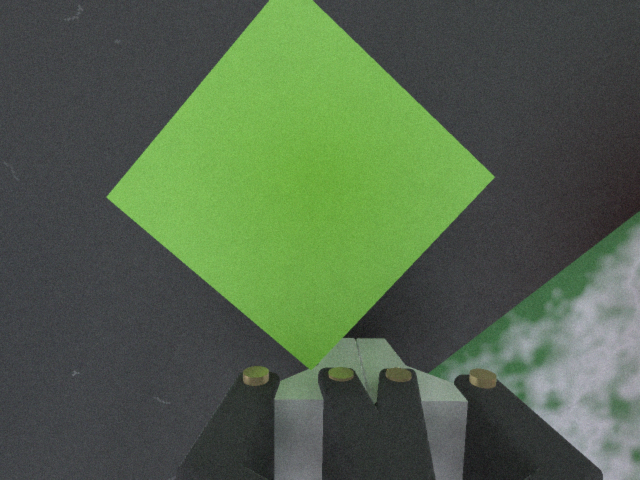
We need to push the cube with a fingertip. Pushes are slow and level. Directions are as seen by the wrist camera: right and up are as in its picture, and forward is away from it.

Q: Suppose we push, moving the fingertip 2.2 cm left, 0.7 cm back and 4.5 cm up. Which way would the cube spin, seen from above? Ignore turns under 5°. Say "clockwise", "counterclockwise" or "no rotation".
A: clockwise

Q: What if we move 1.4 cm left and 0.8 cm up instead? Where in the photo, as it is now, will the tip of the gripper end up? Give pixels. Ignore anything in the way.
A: (298, 353)
